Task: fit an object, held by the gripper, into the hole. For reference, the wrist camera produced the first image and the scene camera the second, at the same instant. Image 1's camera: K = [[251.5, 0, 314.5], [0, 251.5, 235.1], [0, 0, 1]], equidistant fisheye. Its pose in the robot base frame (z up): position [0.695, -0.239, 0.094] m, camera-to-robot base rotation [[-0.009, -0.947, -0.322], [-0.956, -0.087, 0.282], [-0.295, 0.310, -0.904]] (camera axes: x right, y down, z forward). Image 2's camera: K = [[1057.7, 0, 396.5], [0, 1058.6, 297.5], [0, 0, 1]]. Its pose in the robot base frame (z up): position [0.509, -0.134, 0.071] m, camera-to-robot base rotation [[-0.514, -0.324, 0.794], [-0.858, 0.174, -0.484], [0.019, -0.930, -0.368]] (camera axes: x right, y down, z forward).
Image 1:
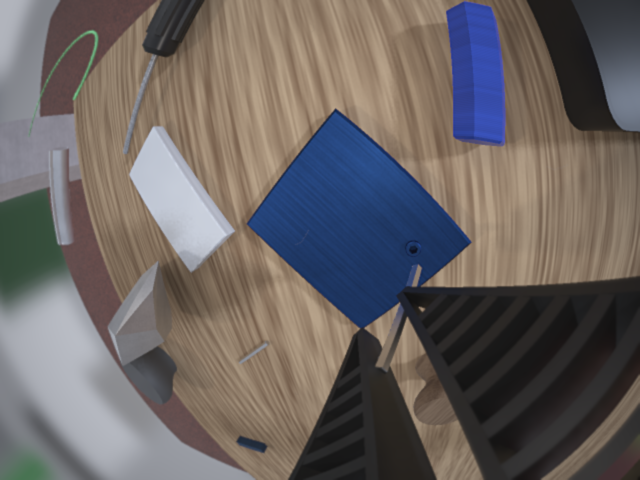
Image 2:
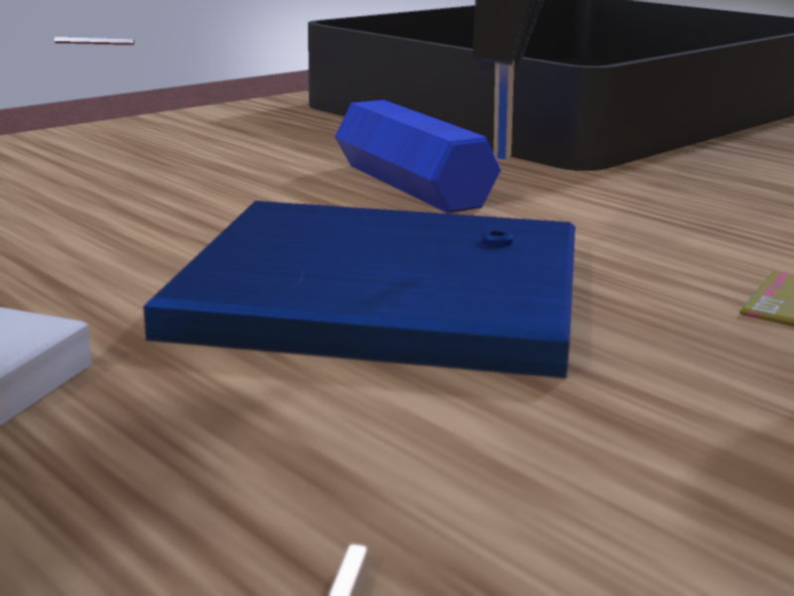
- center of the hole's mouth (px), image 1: [413, 249]
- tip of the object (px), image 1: [416, 268]
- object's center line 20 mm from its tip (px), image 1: [401, 317]
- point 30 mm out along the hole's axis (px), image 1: [420, 293]
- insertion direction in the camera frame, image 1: [0.29, -0.31, 0.90]
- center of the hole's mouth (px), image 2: [497, 233]
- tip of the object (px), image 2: [502, 156]
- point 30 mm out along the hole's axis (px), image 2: [506, 74]
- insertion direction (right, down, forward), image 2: [-0.02, 0.93, 0.37]
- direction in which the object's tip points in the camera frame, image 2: [0.04, 0.77, 0.64]
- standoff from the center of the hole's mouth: 15 mm
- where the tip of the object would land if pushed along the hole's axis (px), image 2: [497, 233]
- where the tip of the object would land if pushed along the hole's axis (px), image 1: [413, 249]
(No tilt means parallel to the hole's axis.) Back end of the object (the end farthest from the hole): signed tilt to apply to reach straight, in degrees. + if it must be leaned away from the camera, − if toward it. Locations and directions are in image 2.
19°
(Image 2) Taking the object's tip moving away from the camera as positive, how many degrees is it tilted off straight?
19°
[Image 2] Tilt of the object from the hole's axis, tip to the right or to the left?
right
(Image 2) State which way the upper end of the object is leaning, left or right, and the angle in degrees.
Left, 2 degrees
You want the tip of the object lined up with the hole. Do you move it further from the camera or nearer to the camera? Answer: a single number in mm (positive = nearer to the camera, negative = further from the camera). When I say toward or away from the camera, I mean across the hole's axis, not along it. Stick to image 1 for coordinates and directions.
0
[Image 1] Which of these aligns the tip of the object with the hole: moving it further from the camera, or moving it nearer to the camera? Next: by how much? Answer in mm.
0 mm
